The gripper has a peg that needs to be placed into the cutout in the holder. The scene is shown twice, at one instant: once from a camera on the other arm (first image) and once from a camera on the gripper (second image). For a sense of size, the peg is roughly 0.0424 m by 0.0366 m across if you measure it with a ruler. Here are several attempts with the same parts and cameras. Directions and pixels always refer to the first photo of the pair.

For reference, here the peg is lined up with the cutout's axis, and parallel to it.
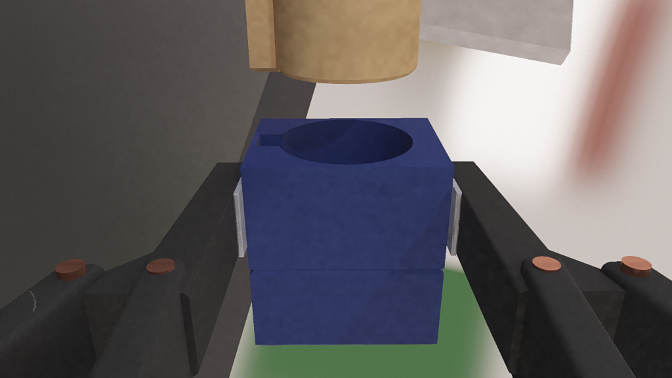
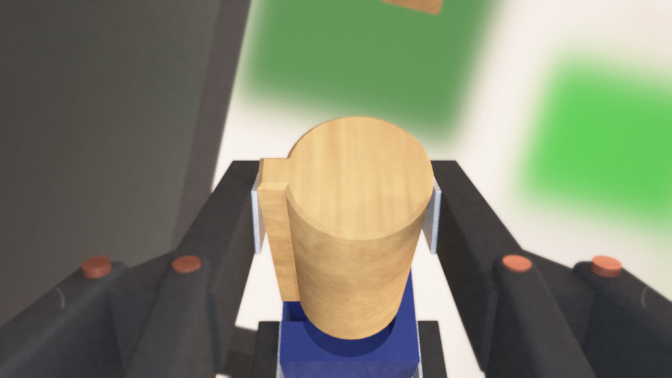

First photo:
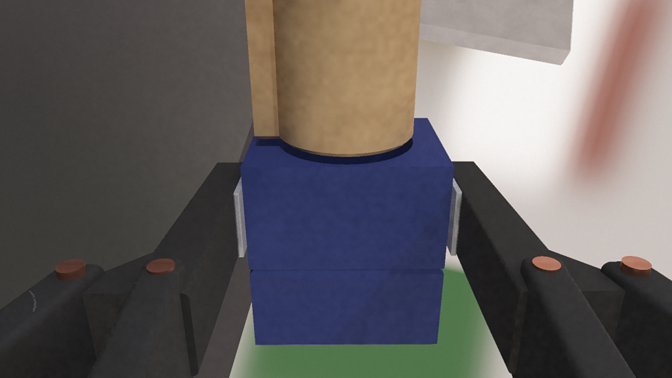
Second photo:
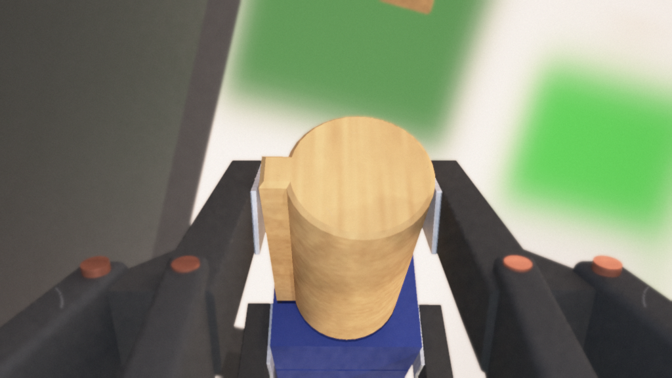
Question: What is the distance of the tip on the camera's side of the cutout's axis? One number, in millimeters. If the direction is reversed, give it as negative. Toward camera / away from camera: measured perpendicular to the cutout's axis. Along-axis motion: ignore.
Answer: 0.1
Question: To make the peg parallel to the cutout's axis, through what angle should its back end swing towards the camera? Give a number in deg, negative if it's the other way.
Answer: 0
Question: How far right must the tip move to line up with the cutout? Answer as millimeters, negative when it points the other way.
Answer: 0.1
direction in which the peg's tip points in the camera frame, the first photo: [0.00, 0.91, 0.42]
